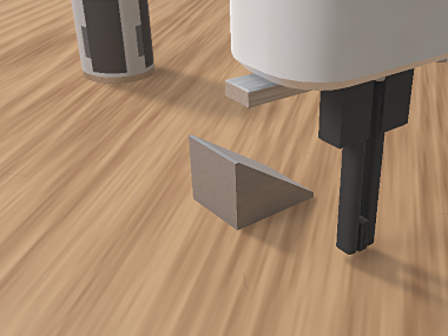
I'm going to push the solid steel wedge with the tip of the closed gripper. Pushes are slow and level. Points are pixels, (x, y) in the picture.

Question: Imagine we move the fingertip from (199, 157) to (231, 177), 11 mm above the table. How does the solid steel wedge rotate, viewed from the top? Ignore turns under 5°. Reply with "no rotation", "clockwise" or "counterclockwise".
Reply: no rotation
